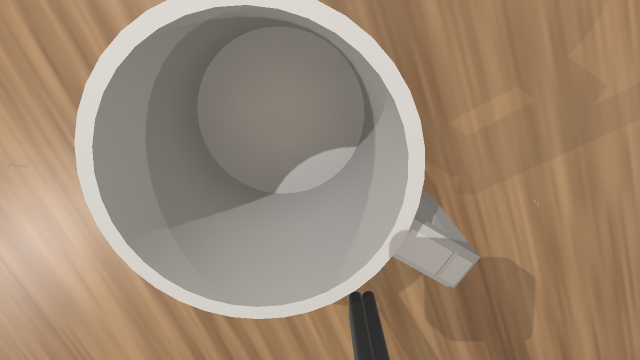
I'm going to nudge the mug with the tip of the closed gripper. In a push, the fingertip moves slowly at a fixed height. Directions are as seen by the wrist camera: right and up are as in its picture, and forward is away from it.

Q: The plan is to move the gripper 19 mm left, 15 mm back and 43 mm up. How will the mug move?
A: It slides along with almost no turn.

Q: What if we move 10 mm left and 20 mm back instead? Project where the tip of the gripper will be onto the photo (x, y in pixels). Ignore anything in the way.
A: (332, 327)
